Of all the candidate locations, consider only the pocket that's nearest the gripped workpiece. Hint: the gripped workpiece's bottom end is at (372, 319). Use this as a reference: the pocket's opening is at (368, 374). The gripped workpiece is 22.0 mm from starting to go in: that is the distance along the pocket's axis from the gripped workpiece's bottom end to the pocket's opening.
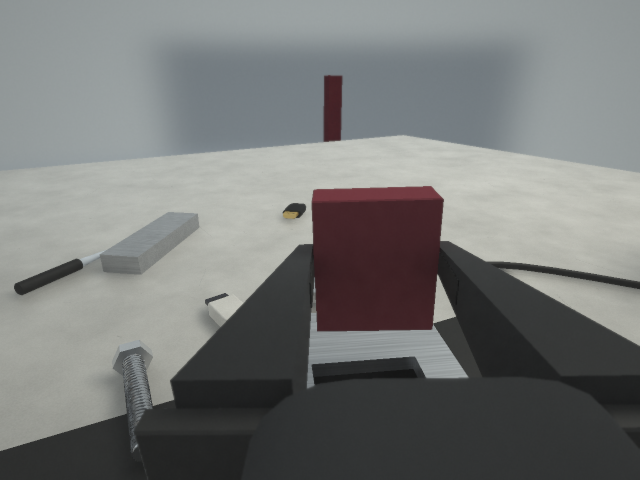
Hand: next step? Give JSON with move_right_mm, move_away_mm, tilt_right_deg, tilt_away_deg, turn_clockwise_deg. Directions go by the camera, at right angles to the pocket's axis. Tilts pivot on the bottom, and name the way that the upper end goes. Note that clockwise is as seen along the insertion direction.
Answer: {"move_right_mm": -0.2, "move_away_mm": -8.5, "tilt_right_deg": 2, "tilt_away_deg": 0, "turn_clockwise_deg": -8}
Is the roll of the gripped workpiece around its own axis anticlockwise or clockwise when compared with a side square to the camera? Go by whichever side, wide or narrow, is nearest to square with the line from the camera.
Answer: Anticlockwise
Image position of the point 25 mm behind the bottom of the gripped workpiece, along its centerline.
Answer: (373, 266)
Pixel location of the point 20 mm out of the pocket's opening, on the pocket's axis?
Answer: (370, 335)
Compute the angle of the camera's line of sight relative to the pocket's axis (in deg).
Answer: 49
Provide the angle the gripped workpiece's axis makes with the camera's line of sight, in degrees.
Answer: 56
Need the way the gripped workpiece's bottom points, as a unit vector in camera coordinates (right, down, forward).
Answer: [0.03, 0.92, 0.38]
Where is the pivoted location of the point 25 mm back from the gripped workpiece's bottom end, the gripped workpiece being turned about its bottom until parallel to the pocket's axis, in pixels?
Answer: (375, 266)
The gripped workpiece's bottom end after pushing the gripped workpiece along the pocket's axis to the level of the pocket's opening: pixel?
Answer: (369, 361)
